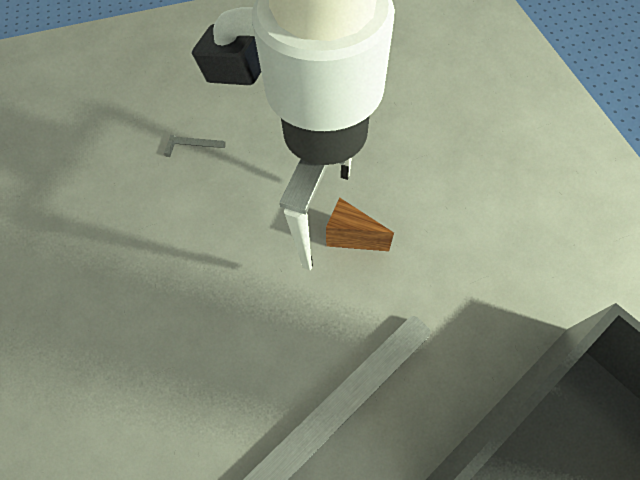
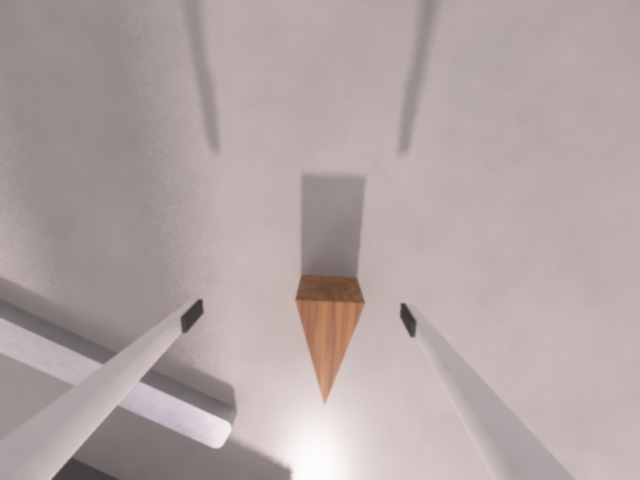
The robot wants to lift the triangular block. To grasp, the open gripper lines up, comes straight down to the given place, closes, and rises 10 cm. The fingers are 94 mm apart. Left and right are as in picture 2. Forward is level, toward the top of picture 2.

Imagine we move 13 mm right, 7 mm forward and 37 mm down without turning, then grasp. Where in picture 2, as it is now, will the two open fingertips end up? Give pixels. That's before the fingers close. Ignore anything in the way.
(248, 268) and (407, 271)

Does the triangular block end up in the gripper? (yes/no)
no
